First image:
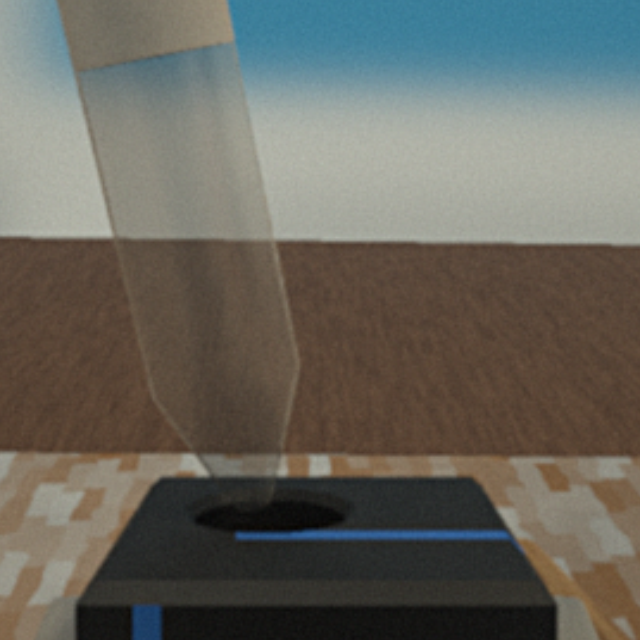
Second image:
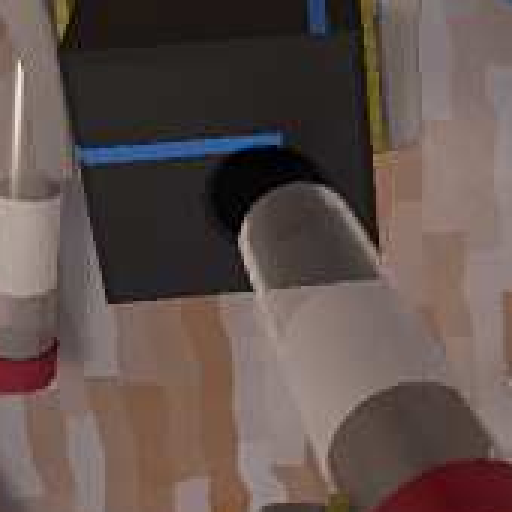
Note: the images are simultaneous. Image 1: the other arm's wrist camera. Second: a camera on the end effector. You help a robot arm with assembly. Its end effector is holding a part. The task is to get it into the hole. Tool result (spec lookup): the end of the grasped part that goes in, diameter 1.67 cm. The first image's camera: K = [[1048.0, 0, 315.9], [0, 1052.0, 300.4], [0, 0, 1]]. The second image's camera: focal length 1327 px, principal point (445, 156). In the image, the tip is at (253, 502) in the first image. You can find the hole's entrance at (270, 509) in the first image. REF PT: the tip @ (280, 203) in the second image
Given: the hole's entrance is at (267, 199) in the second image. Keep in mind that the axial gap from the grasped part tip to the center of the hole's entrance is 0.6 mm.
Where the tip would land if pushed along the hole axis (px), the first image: (253, 508)
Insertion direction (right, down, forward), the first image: [0.00, 1.00, 0.07]
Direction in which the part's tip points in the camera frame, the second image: [-0.28, -0.30, 0.91]
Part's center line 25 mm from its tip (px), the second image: (312, 265)
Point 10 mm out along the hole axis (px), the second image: (267, 235)
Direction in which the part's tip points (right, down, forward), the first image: [0.19, 0.95, 0.24]
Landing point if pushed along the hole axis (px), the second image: (280, 200)
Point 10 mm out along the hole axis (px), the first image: (269, 422)
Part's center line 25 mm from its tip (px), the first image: (207, 293)

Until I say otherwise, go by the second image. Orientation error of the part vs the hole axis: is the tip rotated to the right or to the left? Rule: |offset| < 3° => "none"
Left

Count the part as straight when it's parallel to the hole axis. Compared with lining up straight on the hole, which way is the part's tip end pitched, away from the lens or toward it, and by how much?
Away from the lens, 11°

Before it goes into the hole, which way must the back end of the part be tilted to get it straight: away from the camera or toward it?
The back end must be tilted 11° away from the camera.
